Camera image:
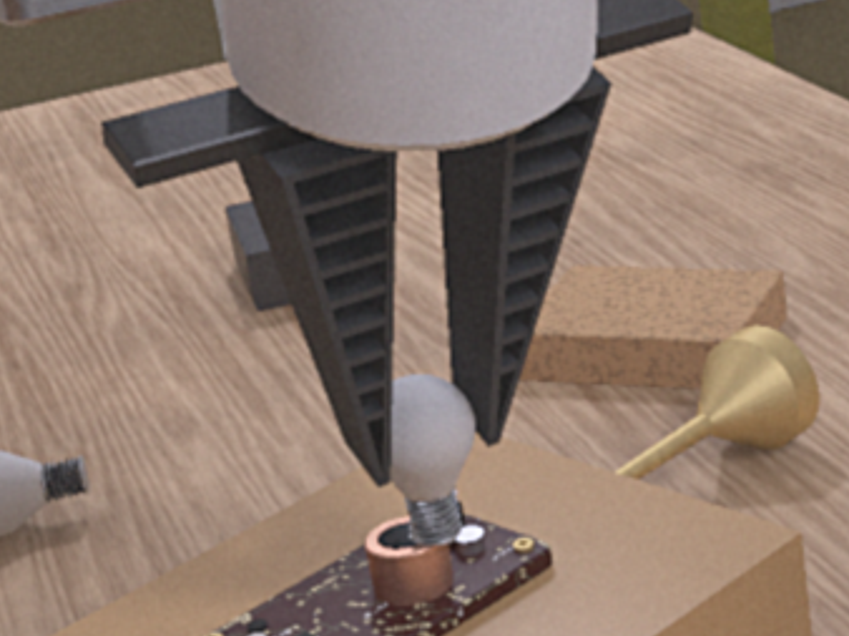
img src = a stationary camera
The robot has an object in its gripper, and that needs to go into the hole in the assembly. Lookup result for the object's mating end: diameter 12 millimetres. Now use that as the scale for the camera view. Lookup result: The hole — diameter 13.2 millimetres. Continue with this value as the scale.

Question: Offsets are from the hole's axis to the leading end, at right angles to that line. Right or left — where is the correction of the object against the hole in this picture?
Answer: Left

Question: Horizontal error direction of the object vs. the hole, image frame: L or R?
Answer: R

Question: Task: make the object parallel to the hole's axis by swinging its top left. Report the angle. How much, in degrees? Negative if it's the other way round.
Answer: 0

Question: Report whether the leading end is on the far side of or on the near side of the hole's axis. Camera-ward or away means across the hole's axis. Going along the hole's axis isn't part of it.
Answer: near side

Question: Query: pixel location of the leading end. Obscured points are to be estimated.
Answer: (437, 534)

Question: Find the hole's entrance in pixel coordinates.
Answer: (405, 535)

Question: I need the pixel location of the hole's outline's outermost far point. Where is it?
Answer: (403, 522)

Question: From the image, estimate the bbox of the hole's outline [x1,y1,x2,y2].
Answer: [376, 521, 433, 549]

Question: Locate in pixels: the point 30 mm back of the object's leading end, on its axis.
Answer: (417, 417)

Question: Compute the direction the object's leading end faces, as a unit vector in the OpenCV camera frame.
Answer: [0.10, 0.93, 0.35]

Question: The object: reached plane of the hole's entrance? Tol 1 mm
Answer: yes

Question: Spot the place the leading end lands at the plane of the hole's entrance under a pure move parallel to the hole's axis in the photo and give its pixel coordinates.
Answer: (437, 534)
